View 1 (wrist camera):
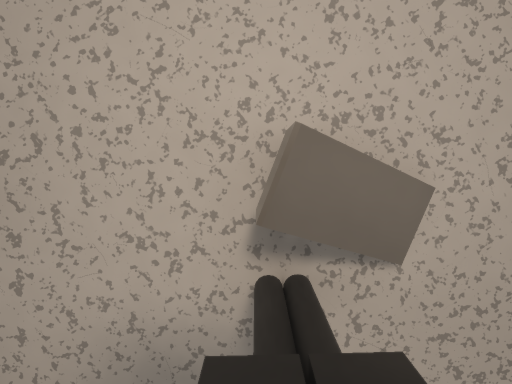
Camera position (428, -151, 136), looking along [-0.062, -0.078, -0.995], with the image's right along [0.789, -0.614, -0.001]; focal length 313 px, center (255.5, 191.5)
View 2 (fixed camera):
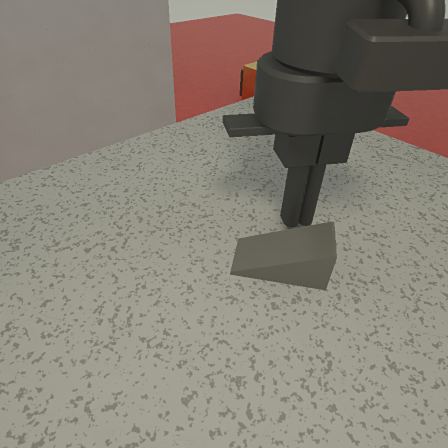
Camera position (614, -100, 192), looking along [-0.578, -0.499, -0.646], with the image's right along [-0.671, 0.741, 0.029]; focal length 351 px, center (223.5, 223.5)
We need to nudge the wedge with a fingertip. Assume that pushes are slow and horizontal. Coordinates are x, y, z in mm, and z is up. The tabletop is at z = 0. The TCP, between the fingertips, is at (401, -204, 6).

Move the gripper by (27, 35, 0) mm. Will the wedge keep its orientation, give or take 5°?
No.

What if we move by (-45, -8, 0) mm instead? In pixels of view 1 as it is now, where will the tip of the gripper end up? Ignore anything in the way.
(212, 370)

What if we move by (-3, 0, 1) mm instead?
(276, 302)

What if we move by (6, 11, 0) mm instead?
(279, 268)

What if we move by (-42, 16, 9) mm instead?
(179, 336)
